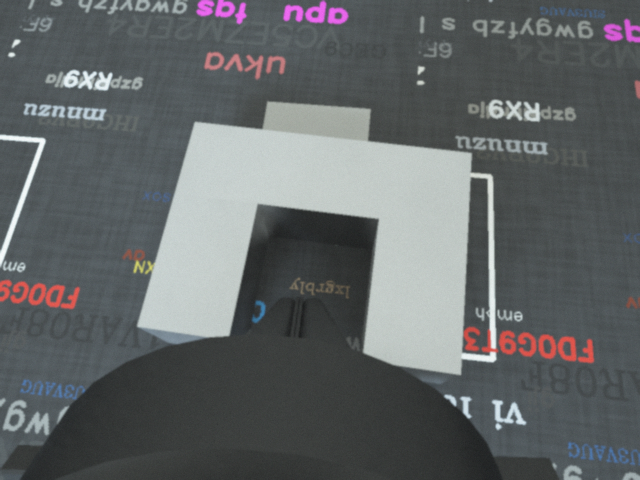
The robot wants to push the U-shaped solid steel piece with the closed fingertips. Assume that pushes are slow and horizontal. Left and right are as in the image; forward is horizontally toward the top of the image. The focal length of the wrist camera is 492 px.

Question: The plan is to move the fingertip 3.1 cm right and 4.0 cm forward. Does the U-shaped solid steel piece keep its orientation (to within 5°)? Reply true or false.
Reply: false

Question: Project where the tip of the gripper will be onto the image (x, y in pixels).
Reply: [405, 175]
